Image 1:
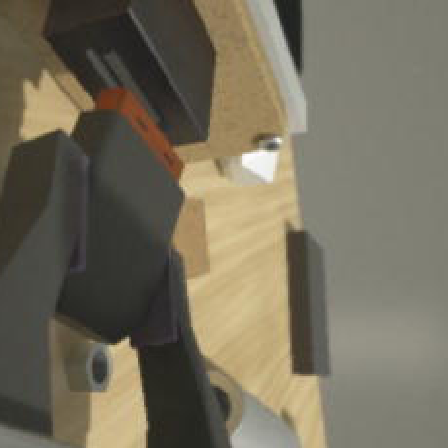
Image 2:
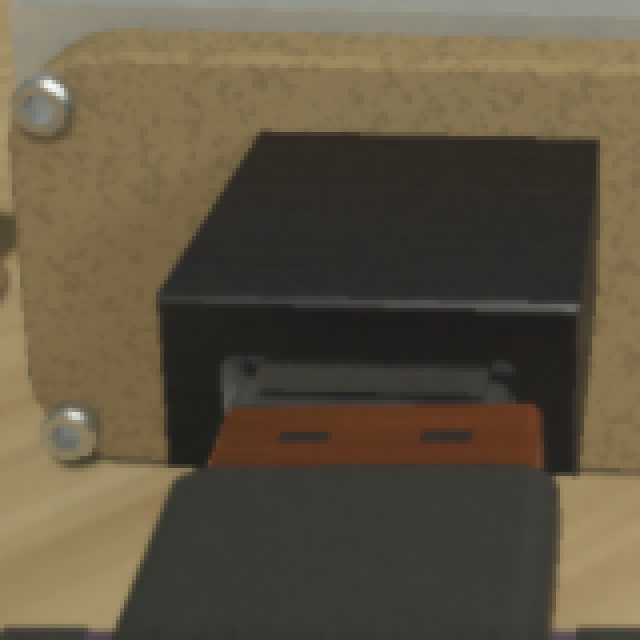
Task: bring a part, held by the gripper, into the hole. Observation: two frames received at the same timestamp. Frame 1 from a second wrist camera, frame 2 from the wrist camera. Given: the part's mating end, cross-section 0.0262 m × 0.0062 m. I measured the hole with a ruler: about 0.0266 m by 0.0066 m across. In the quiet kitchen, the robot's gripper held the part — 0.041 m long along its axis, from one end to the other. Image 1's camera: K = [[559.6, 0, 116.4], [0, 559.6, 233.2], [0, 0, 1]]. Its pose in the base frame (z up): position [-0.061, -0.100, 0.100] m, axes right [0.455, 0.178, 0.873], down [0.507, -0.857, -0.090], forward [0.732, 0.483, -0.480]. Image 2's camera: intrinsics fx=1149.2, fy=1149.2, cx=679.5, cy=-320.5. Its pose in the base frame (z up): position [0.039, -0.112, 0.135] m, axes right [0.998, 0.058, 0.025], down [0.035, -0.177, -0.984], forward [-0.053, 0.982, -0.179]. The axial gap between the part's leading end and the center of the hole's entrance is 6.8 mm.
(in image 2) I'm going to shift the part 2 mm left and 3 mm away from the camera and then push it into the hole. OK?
No. Tilt the part's tail end 3.9° left and 10.1° toward the camera, pivoting on its tip. Then make that move, and push it straight in.
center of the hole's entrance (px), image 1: [132, 94]
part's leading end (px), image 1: [146, 129]
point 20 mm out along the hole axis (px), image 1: [116, 179]
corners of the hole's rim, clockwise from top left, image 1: [83, 51], [115, 41], [173, 131], [145, 136]
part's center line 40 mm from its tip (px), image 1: [78, 324]
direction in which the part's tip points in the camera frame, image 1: [0.31, -0.89, 0.33]
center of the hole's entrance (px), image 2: [369, 390]
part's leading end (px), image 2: [387, 429]
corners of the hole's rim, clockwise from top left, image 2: [221, 355], [516, 362], [516, 425], [224, 419]
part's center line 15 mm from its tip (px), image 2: [340, 630]
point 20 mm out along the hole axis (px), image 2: [297, 604]
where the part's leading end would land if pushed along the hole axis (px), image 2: [405, 367]
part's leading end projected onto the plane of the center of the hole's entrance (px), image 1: [150, 102]
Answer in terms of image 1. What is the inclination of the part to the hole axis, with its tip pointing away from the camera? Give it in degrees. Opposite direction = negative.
-6.6
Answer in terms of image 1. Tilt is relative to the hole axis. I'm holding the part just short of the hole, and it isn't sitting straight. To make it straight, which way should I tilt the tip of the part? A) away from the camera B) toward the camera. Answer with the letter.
A
